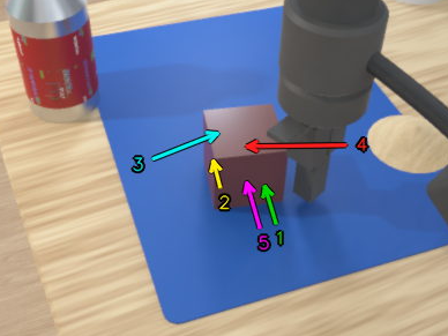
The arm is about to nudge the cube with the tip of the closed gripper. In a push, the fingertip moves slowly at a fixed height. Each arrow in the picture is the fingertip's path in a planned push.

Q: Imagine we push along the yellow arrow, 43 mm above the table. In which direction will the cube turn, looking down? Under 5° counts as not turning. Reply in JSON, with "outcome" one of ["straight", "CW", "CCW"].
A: {"outcome": "CW"}
